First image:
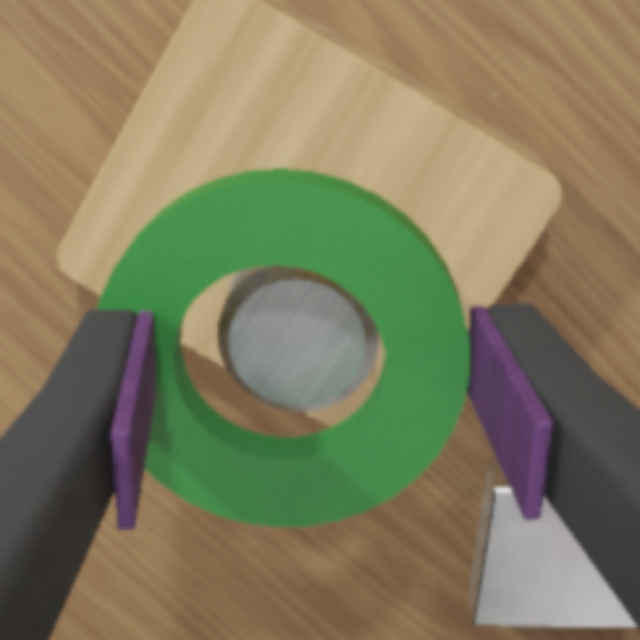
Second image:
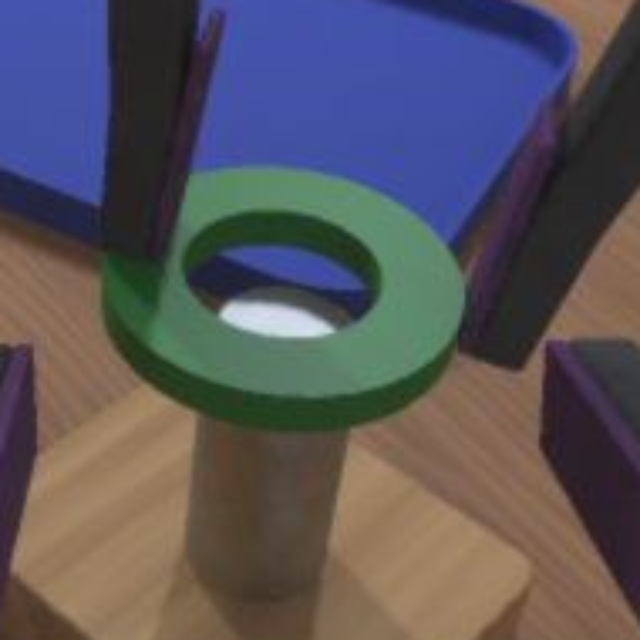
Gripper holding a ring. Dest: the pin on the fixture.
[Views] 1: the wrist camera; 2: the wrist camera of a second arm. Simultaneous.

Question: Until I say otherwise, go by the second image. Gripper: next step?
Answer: It's lined up and straight, so slide it straight on.
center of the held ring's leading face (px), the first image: [282, 346]
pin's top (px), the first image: [296, 344]
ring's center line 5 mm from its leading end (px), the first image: [279, 360]
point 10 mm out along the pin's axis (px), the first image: [291, 372]
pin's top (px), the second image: [286, 329]
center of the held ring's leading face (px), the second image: [277, 306]
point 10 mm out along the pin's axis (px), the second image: [293, 277]
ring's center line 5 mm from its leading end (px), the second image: [280, 279]
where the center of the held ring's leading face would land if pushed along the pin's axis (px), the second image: [274, 323]
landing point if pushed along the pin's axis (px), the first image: [284, 337]
